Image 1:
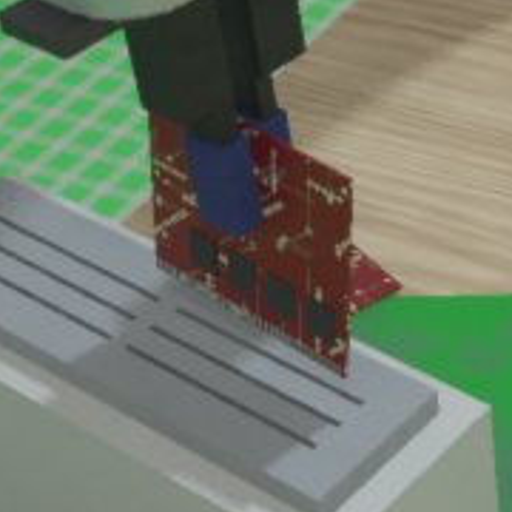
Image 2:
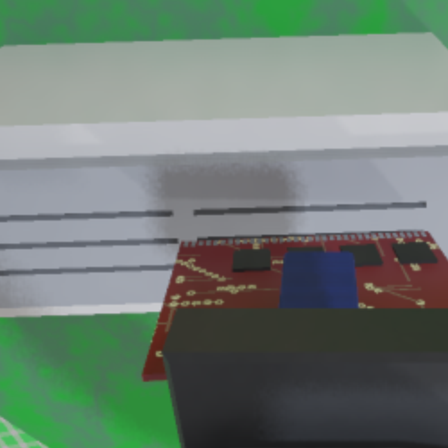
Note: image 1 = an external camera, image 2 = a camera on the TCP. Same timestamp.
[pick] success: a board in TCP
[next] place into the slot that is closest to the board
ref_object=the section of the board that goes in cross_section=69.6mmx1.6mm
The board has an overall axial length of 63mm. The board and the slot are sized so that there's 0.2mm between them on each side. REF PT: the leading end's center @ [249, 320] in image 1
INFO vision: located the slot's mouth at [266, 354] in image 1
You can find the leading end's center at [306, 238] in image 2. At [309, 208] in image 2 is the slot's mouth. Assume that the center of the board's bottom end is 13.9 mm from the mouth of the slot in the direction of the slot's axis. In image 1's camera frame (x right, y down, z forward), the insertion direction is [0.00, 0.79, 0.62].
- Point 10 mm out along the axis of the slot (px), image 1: [261, 327]
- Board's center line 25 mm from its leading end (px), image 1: [248, 246]
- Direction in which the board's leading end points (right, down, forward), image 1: [-0.11, 0.81, 0.57]
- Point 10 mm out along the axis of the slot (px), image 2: [310, 224]
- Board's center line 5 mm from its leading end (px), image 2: [308, 245]
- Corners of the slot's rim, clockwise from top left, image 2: [195, 209], [423, 201], [422, 208], [196, 215]
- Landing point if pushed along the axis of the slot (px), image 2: [306, 216]
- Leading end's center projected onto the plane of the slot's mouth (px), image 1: [256, 358]
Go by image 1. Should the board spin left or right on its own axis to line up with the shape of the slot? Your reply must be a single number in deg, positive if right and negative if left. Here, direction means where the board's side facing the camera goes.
1
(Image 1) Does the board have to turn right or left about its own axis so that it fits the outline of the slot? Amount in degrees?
1 degree right
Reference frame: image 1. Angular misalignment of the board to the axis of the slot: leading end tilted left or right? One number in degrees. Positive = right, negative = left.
-7
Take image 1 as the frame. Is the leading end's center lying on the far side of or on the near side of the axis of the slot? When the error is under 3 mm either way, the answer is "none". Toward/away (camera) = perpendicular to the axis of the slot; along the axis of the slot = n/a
none
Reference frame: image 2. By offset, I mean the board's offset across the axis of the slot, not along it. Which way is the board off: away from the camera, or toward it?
away
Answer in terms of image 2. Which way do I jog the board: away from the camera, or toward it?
toward
